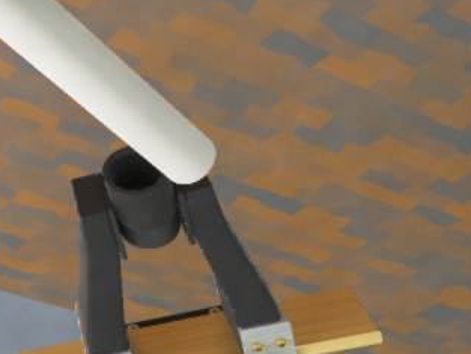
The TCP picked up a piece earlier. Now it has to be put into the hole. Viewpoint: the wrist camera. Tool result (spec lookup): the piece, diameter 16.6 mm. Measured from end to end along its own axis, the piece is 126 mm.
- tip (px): (189, 159)
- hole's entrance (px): (134, 168)
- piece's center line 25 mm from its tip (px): (139, 116)
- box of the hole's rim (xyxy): [109, 150, 160, 188]
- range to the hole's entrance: 23.8 cm
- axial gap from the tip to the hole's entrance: 15.6 mm

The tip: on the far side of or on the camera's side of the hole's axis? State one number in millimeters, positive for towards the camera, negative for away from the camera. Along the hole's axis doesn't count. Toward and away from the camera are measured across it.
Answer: 13.3

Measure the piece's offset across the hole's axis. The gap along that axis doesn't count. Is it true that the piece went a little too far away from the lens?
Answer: No

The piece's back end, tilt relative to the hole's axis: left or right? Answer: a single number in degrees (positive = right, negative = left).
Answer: -26
